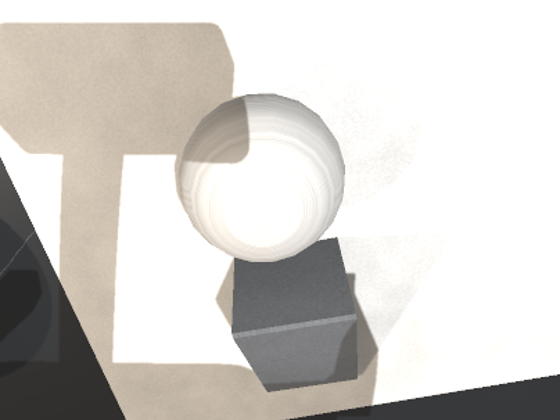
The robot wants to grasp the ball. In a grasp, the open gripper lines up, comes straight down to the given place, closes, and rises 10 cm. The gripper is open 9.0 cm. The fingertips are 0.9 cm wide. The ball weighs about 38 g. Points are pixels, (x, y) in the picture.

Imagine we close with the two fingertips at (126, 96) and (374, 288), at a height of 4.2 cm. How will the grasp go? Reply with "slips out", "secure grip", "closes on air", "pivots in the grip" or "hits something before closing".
slips out
